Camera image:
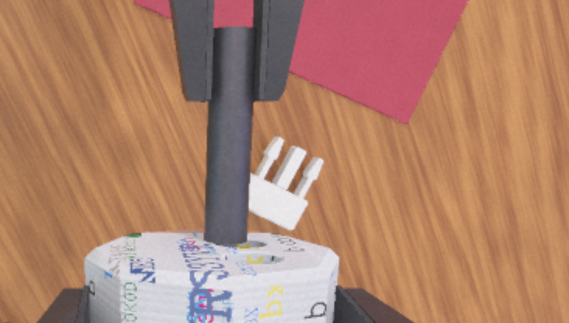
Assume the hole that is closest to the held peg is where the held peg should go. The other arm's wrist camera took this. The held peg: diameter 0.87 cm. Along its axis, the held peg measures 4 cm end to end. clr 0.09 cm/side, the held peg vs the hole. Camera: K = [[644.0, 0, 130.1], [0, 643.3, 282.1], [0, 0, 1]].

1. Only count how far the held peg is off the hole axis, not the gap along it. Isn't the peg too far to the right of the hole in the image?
No
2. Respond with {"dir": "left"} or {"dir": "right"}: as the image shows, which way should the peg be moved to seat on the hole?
{"dir": "right"}
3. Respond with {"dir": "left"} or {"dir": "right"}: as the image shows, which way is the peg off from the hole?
{"dir": "left"}
